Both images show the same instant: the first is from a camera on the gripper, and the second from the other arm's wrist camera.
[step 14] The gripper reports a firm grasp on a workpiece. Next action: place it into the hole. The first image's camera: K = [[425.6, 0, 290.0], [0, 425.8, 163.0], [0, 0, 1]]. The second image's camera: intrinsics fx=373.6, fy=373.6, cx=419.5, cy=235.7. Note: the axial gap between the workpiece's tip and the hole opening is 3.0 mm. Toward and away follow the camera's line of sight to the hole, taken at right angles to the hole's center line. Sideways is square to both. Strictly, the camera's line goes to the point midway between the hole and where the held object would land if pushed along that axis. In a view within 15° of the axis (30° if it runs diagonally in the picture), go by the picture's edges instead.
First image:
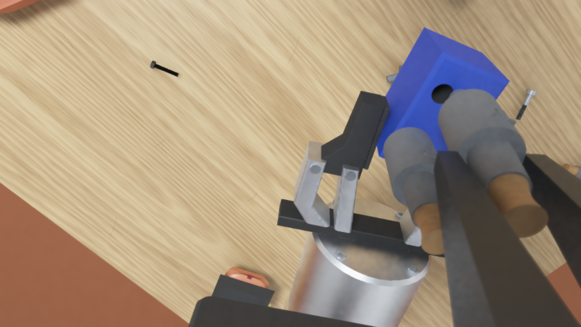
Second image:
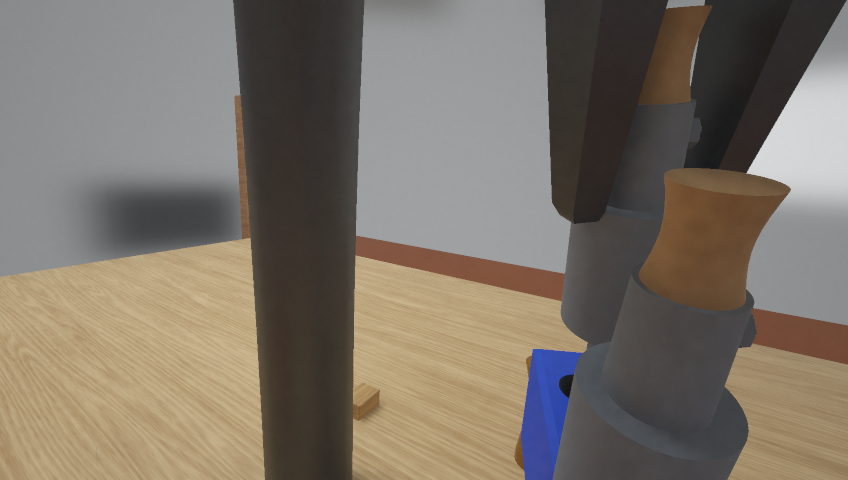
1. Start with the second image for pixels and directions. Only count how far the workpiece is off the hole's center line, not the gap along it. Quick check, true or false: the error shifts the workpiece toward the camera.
False
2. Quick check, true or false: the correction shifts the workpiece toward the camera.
True
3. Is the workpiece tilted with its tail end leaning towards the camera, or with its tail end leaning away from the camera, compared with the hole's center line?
towards
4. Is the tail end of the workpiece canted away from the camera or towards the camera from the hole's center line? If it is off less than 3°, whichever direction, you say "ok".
ok
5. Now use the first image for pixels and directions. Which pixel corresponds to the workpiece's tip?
(458, 97)
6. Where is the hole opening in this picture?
(442, 94)
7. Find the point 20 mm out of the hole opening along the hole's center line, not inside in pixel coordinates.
(457, 120)
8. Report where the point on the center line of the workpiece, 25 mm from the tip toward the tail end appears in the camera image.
(477, 133)
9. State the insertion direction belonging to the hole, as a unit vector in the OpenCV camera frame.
[0.06, -0.54, 0.84]
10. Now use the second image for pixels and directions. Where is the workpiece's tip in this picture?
(600, 373)
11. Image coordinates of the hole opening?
(577, 388)
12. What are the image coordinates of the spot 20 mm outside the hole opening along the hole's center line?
(595, 307)
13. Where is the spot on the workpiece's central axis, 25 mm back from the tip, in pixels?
(620, 267)
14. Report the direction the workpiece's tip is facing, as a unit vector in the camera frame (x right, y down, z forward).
[0.06, 0.91, 0.42]
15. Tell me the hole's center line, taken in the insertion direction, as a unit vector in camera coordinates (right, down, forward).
[0.01, 0.91, 0.41]
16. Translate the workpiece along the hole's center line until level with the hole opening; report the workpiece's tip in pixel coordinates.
(597, 384)
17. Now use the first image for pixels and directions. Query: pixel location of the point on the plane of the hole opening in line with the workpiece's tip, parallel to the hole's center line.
(456, 94)
